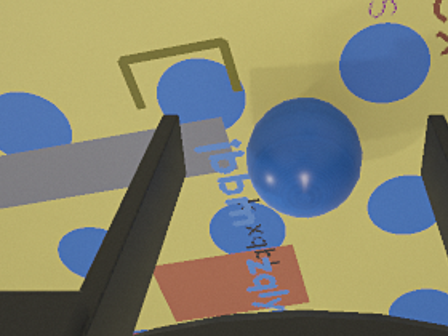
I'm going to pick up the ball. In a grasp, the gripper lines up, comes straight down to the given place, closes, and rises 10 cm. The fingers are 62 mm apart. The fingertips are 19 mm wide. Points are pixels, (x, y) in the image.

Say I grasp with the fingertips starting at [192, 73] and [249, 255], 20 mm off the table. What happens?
It slips out as the fingers close.
